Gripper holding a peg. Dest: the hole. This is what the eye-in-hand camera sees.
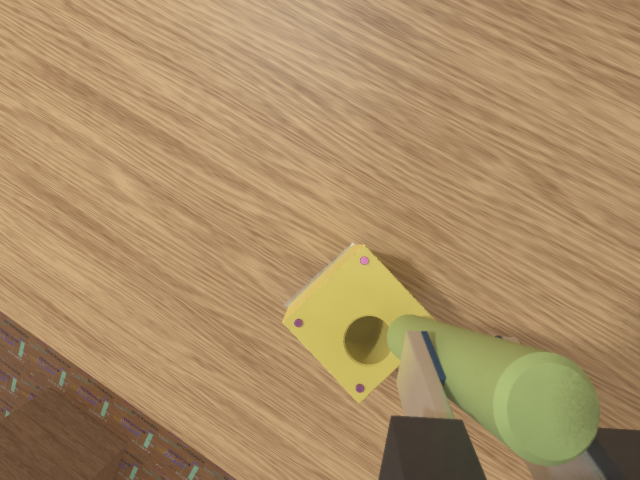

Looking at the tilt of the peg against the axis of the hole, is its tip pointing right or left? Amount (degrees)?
Left, 1°
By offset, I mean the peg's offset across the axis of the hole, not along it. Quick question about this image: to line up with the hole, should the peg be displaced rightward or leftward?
It should be displaced leftward.
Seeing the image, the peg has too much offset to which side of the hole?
The right
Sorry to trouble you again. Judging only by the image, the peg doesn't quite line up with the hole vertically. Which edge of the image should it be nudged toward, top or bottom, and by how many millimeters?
Bottom, 4.7 mm
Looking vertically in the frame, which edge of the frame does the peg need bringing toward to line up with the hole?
The bottom edge
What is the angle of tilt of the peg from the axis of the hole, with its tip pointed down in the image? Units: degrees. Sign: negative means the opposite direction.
6
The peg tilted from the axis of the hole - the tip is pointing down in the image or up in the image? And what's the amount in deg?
Down, 6°
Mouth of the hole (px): [369, 340]
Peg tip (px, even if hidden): [408, 337]
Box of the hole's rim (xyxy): [345, 316, 393, 365]
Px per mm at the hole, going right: 2.1
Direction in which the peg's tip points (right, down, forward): [-0.03, 0.12, 0.99]
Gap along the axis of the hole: 13.0 mm
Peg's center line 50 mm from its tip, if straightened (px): [451, 377]
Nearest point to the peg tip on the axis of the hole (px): [373, 348]
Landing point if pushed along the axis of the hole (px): [401, 330]
